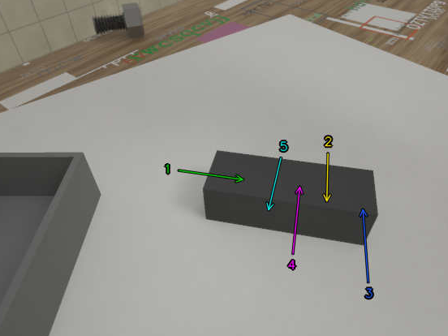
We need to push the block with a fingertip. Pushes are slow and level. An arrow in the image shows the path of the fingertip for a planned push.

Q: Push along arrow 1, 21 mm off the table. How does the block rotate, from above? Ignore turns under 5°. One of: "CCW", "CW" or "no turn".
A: no turn
